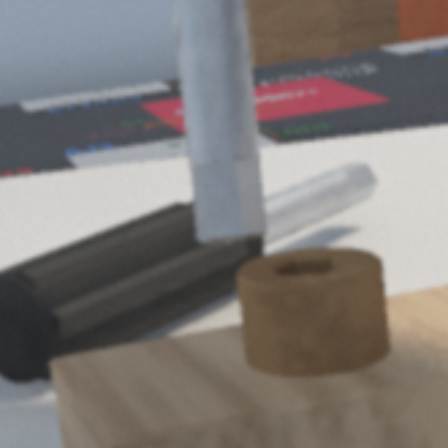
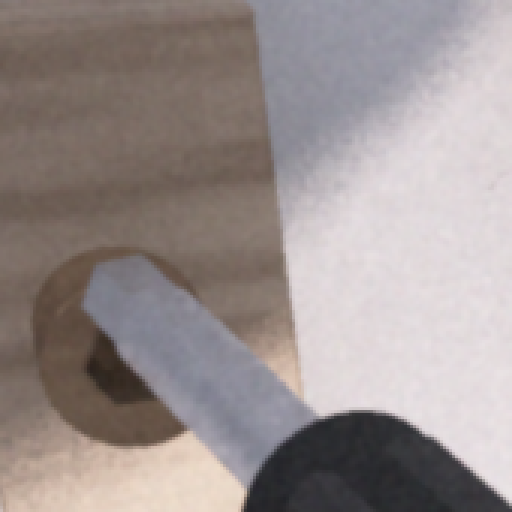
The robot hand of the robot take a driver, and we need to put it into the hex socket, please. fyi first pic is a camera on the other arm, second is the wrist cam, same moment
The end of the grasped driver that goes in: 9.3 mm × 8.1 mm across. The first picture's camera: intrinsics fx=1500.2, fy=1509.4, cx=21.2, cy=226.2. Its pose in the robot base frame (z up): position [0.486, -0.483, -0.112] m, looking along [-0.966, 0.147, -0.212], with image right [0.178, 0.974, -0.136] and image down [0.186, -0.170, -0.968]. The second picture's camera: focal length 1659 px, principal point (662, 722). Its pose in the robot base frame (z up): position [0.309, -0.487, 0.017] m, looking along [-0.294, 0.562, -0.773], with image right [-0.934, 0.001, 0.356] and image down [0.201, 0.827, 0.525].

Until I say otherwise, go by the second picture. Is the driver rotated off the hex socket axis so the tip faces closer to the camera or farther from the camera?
Closer

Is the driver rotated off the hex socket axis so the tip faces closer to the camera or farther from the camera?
Closer

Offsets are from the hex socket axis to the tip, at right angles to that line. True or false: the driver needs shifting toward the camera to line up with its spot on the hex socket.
False

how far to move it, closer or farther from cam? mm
farther, 9.7 mm

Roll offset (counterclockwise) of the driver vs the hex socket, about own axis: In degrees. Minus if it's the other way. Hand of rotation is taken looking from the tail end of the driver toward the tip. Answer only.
2

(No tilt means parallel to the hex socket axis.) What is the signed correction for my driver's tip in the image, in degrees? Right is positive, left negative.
13°

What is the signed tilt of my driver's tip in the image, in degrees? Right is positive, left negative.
-13°

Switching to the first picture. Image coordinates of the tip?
(232, 240)

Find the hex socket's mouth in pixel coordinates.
(308, 264)

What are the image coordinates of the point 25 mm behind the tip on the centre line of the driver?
(213, 49)

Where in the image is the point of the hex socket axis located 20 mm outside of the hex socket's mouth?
(293, 115)

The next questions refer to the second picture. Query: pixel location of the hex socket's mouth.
(132, 367)

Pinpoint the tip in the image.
(124, 294)

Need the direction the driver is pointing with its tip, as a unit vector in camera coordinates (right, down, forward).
[-0.57, -0.52, 0.64]

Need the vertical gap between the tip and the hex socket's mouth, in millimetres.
5.0 mm

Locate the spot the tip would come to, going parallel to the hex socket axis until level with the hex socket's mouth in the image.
(119, 279)

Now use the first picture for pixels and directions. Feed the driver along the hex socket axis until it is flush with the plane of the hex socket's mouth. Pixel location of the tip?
(236, 277)

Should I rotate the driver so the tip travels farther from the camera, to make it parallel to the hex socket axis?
Yes

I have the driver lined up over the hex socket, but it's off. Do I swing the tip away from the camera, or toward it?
Away from the camera.
